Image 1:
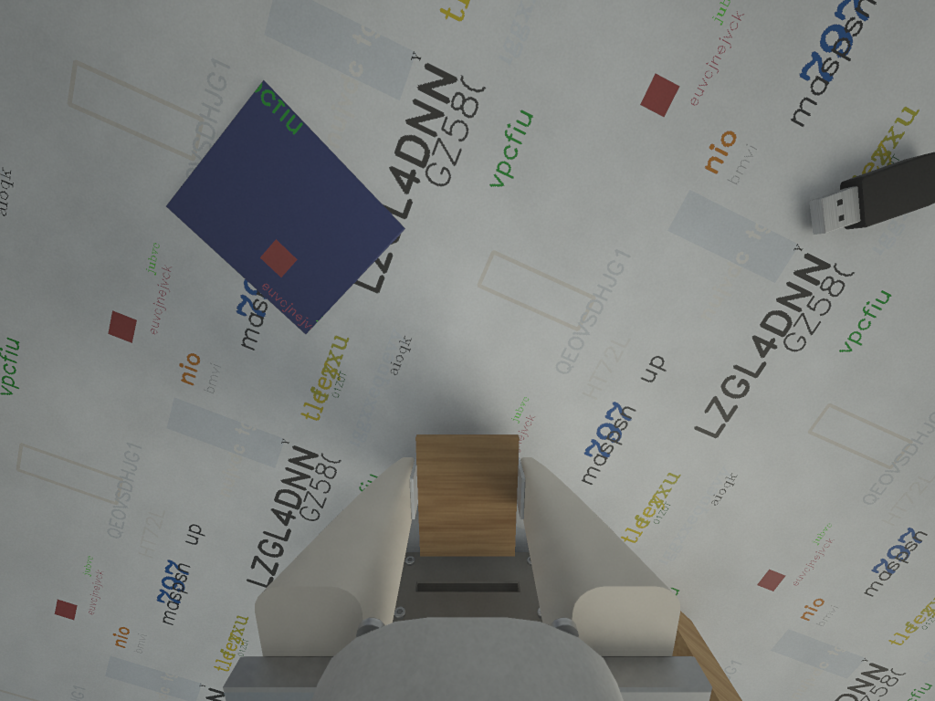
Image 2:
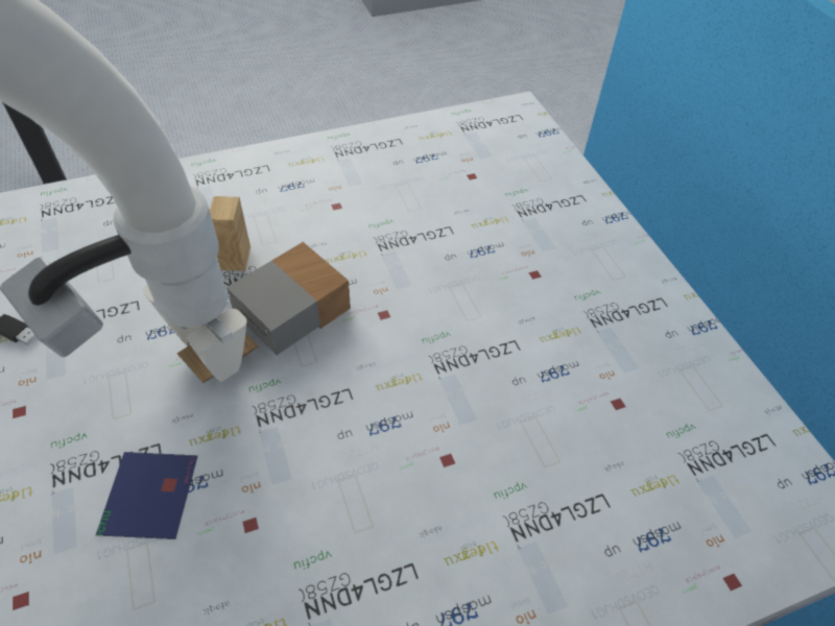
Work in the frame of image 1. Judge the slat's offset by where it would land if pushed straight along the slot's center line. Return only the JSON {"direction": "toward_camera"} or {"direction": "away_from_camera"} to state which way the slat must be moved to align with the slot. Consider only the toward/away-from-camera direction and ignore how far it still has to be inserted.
{"direction": "toward_camera"}
